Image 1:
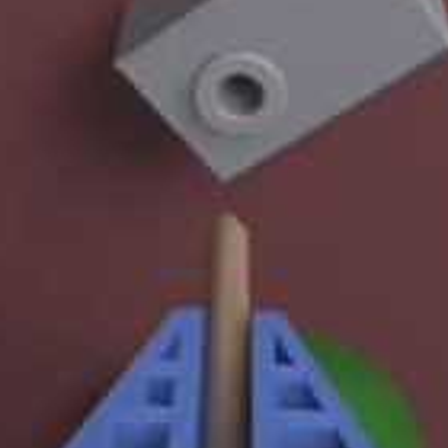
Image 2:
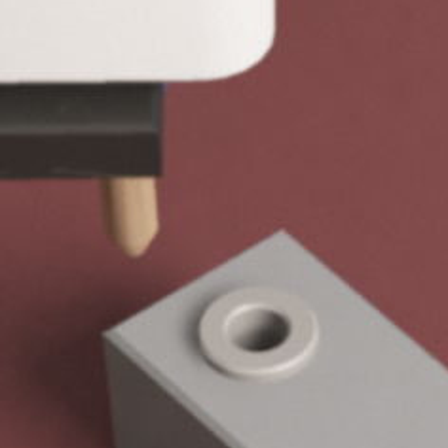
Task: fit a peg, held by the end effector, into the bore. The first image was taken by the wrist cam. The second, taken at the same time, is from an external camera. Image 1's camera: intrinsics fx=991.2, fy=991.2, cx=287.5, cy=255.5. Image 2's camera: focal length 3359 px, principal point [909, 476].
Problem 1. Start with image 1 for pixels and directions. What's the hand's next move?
Move the peg 1 mm to the right and 13 mm toward the viewer. Then guide it straight in.
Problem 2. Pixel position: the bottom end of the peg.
[227, 221]
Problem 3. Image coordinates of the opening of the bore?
[239, 97]
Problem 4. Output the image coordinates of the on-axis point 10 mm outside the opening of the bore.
[237, 136]
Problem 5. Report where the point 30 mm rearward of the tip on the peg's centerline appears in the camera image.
[225, 379]
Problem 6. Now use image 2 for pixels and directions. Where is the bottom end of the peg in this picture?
[132, 247]
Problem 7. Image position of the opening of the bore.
[257, 327]
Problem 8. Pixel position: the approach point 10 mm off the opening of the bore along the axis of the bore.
[253, 265]
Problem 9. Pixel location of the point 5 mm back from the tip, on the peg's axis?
[129, 215]
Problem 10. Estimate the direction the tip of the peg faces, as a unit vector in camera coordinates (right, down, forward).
[-0.11, 0.63, 0.77]
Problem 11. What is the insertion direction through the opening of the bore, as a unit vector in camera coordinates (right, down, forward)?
[-0.11, 0.65, 0.76]
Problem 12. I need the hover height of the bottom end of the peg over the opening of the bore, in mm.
12 mm
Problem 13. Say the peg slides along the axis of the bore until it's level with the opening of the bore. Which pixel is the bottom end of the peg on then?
[139, 323]
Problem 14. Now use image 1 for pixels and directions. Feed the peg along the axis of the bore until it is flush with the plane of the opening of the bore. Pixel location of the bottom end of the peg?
[229, 172]
